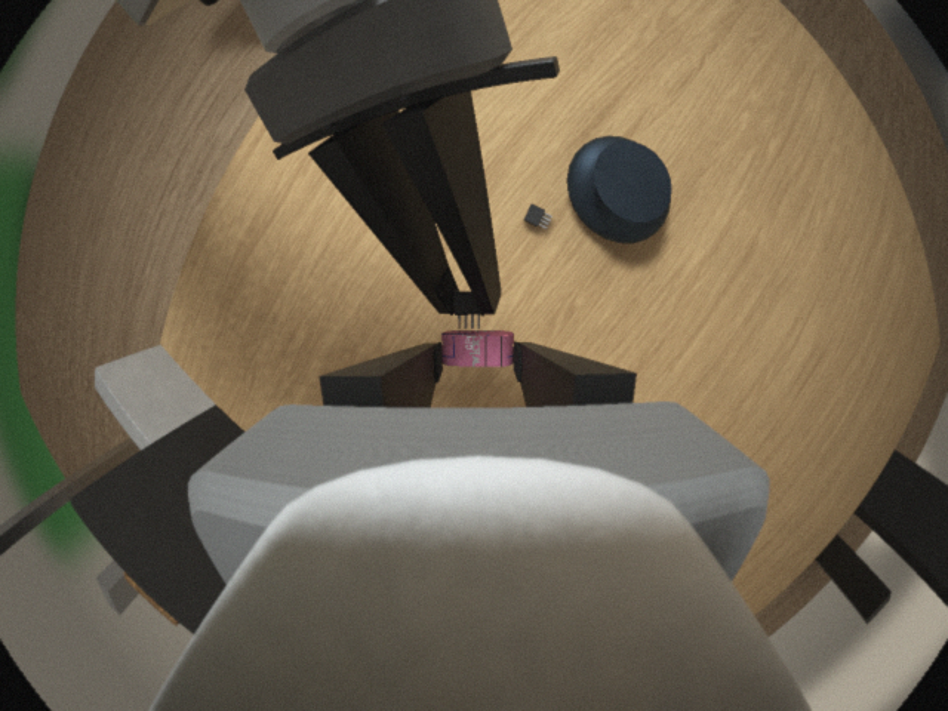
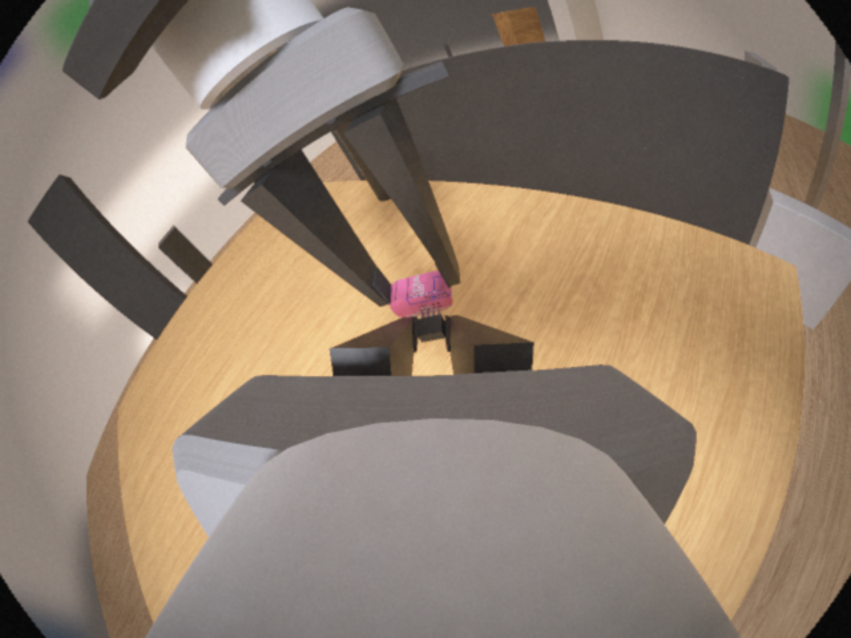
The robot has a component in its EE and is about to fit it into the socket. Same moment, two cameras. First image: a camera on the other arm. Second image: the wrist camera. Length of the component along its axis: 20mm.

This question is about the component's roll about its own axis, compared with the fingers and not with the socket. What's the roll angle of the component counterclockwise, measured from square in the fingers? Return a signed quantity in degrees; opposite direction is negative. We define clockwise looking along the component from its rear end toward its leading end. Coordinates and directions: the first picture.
18

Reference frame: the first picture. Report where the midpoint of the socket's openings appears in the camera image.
(469, 331)

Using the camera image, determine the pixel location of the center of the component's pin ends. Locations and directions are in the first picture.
(469, 328)

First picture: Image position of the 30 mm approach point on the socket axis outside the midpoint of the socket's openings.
(468, 277)

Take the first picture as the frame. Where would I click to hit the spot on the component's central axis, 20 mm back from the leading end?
(468, 291)

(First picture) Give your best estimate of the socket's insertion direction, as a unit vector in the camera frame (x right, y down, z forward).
[0.01, 0.98, 0.21]

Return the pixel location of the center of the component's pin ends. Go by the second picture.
(430, 309)

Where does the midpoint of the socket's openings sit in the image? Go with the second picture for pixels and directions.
(431, 306)

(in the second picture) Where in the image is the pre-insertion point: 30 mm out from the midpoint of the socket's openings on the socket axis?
(432, 349)

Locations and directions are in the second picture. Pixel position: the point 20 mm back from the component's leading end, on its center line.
(431, 337)

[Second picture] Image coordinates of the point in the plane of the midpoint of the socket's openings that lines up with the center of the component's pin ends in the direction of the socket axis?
(430, 306)

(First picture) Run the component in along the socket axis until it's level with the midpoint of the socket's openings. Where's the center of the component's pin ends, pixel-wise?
(469, 331)
